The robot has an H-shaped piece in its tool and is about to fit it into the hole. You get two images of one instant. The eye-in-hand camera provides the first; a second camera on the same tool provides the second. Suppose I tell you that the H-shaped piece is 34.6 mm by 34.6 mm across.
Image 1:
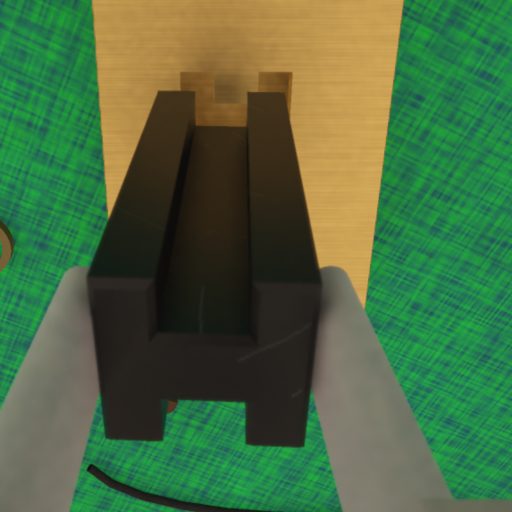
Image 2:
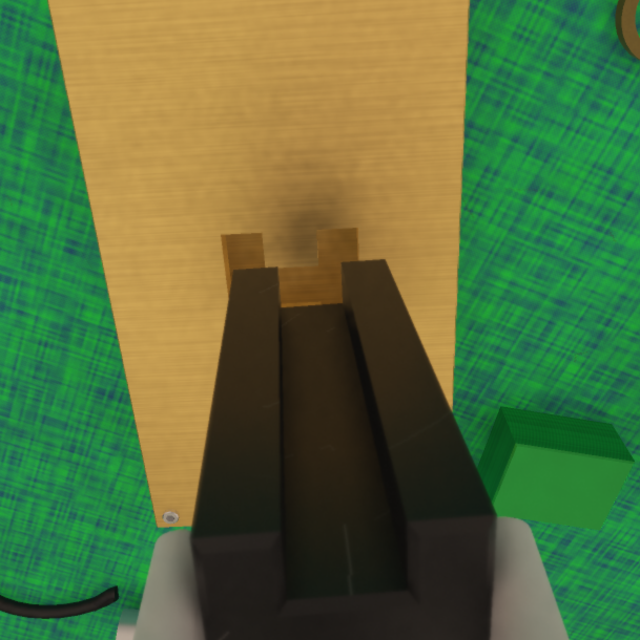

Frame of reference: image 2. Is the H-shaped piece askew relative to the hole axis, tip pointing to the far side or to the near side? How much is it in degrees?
5° to the far side
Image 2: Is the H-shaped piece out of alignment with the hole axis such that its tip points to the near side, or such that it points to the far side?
far side
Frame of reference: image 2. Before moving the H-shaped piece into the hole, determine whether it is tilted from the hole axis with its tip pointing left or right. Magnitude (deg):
3° left
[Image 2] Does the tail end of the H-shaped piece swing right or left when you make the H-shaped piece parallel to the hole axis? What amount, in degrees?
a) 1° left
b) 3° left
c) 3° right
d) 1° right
b
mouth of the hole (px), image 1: [235, 126]
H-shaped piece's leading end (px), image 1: [220, 147]
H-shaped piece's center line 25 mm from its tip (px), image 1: [217, 187]
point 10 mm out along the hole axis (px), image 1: [236, 135]
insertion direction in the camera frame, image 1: [0.00, -0.40, 0.92]
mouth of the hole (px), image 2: [293, 292]
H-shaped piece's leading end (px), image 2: [313, 330]
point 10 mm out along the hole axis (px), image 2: [292, 310]
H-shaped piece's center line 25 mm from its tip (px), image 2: [319, 383]
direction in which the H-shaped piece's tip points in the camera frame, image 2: [-0.04, -0.37, 0.93]
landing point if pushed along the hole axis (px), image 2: [313, 291]
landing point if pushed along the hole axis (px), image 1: [219, 126]
